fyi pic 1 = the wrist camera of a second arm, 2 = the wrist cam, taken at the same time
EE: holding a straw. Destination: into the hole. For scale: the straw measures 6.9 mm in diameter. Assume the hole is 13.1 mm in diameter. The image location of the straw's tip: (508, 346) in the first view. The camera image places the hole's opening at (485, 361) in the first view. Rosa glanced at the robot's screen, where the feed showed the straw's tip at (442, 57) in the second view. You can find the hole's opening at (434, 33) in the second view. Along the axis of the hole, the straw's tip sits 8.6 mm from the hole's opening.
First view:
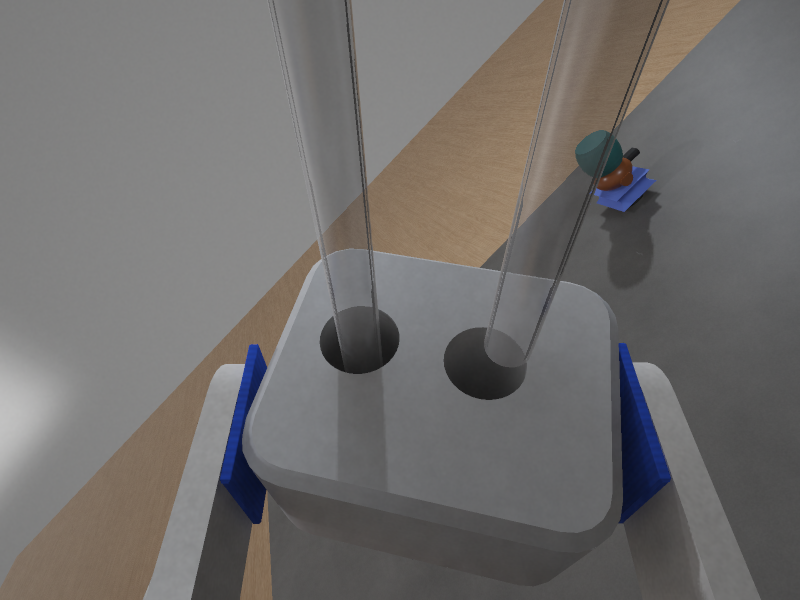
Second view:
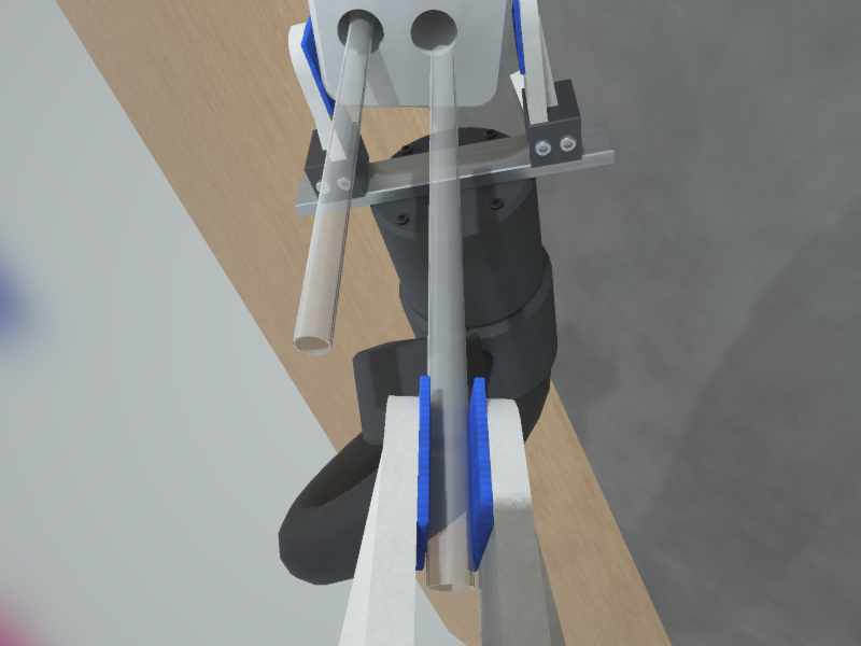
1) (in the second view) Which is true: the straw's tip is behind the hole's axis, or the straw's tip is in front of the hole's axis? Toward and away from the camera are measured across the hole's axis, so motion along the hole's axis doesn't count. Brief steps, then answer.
The second view: tip at (442, 57), hole at (434, 33)
The first view: tip at (508, 346), hole at (485, 361)
Let g be the gap along the axis, d the offset away from the second view's camera, and s the offset to the right in the second view
s ≈ 2.5 mm
In the second view it looks 5.7 mm out along the axis: 0.48 g + 0.88 d - 0.01 s = 5.7
In the first view it looks 3.0 mm out along the axis: 0.51 g - 0.86 d + 0.07 s = 3.0
Solving: g = 8.6 mm, d = 1.8 mm
=> behind
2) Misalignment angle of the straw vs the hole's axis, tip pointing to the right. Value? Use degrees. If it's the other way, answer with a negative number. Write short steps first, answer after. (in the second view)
Tip at (442, 57)
50 mm back along its center line: (444, 182)
If it were straight, that would be at (442, 182)
The difference has a component of 1.7 px to the right
At about 4.46 px/mm, that's 1.7 / 4.46 = 0.4 mm
Its rear end leans asin(0.4 / 50) = 0° that way
=> 0
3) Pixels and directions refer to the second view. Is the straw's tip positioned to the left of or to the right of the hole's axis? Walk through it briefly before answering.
Tip at (442, 57), hole at (434, 33)
Gap along the axis ≈ 8.6 mm
Pushed straight in, it lands at (442, 40)
Its miss has a component of 8.8 px to the right
Scale that way ≈ 3.55 px/mm
Offset = 8.8 / 3.55 = 2.5 mm
=> right
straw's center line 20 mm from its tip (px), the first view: (537, 252)
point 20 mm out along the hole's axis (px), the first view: (503, 283)
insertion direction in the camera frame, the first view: [0.02, 0.59, 0.80]
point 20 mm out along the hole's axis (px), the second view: (433, 74)
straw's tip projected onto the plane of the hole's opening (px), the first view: (499, 374)
